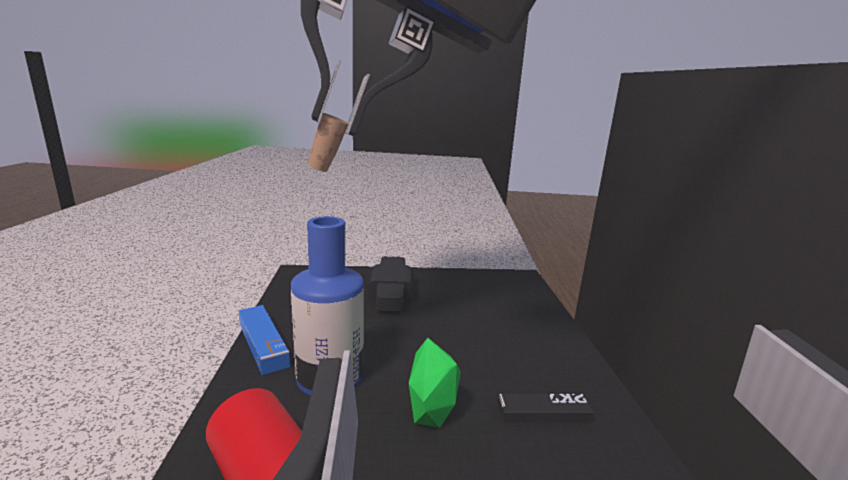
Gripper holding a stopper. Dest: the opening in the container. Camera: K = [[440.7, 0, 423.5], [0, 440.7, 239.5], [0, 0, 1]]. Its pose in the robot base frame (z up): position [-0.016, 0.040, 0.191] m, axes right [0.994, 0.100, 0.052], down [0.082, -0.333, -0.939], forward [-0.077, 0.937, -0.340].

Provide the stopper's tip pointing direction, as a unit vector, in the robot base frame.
[-0.35, -0.07, -0.93]

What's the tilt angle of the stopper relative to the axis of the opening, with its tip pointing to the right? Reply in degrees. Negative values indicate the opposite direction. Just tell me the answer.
-21

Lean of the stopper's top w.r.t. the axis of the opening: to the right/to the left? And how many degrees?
21° right

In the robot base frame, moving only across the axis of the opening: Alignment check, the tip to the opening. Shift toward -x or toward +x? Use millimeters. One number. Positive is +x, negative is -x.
6.5

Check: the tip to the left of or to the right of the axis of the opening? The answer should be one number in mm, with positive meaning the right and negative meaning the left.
-4.0

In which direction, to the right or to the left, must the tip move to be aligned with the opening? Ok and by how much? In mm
4.0 mm right

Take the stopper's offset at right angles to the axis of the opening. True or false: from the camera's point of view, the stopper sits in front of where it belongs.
False

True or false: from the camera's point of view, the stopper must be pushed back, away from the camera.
False
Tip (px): (317, 167)
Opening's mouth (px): (326, 221)
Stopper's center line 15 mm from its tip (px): (326, 143)
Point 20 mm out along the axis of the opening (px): (325, 187)
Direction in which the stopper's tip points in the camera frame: [-0.40, 0.87, 0.28]
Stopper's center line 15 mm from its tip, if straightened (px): (316, 140)
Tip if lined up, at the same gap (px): (325, 170)
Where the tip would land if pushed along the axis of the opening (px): (319, 217)
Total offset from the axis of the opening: 9.4 mm
